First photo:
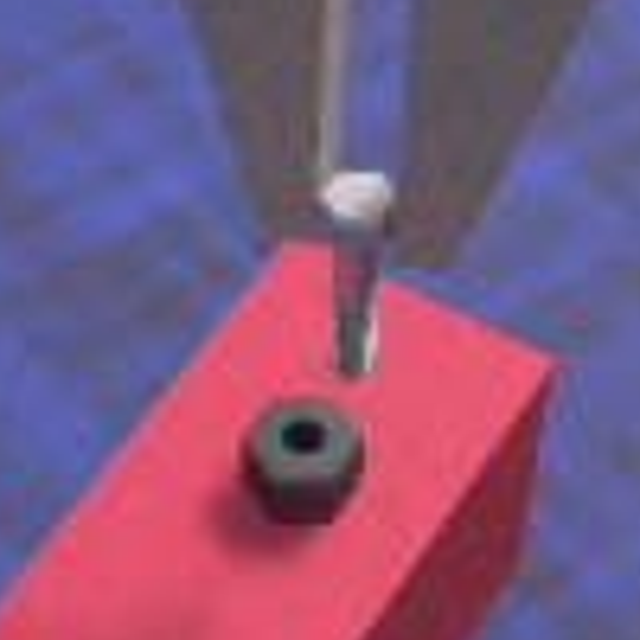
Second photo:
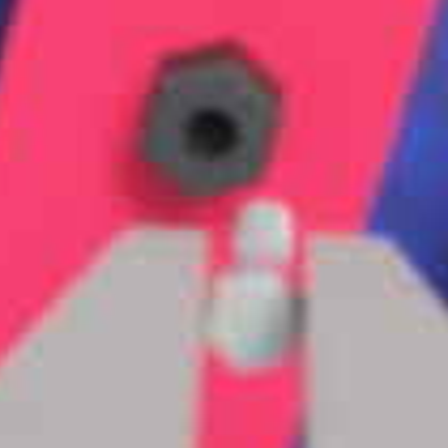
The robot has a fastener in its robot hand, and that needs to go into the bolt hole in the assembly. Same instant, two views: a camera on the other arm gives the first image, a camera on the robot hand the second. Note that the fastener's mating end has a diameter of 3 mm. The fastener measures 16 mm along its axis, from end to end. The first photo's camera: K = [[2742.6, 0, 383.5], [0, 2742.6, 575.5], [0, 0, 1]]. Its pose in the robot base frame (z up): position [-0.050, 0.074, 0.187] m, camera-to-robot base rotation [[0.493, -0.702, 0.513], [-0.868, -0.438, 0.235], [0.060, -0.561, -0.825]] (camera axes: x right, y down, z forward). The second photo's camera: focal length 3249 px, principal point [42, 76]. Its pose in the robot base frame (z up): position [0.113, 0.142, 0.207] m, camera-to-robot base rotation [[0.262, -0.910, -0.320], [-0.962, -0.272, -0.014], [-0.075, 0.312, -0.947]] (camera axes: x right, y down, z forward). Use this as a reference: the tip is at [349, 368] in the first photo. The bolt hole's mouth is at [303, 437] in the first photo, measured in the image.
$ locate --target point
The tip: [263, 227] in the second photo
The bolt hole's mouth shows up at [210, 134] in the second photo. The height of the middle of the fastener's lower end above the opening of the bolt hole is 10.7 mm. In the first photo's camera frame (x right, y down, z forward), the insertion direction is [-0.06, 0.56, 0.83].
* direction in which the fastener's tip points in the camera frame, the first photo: [-0.05, 0.61, 0.79]
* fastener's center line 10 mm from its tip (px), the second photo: [257, 287]
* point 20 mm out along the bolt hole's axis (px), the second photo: [200, 263]
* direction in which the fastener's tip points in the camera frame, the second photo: [0.10, -0.26, 0.96]
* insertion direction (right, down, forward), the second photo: [0.07, -0.31, 0.95]
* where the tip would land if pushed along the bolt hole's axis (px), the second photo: [265, 160]
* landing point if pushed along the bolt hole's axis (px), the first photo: [341, 463]

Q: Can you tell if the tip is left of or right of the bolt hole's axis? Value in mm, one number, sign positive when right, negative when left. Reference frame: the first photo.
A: +3

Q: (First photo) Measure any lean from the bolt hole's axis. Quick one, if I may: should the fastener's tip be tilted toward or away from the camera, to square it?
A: Away

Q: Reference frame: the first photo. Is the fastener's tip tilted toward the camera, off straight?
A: Yes.

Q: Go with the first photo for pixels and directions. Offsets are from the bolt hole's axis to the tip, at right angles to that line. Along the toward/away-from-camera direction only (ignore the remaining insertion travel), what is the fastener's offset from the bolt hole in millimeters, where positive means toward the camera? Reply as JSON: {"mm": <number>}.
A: {"mm": 2}

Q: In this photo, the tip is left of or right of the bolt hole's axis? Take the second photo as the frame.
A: right

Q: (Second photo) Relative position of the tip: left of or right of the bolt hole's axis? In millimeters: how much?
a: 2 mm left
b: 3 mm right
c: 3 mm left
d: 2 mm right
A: b

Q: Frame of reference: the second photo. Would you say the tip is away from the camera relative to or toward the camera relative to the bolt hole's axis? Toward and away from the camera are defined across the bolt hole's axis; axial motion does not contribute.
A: away
